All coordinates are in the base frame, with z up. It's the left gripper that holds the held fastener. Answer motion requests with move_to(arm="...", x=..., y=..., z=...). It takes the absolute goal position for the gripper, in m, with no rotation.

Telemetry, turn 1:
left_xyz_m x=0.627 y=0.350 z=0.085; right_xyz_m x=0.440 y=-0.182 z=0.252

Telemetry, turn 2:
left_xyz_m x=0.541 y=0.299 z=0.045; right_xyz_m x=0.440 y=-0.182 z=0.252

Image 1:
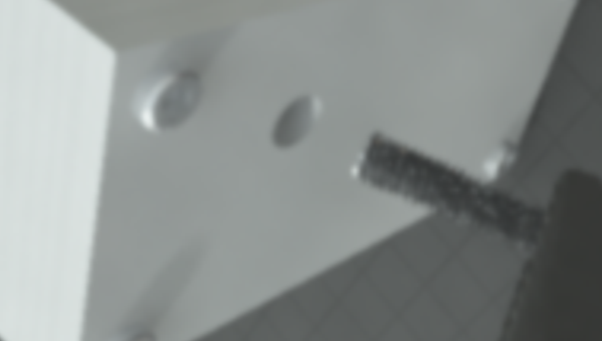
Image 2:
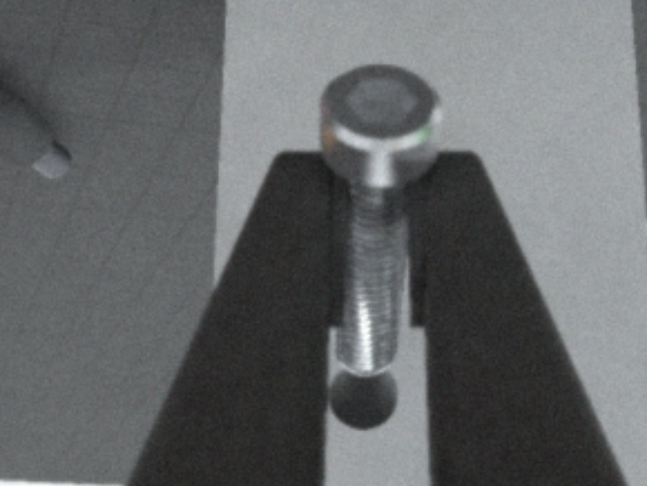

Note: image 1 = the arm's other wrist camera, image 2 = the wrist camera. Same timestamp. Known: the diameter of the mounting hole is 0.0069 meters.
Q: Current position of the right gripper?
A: x=0.440 y=-0.182 z=0.252
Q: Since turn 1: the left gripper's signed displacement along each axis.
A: x=-0.086 y=-0.051 z=-0.040
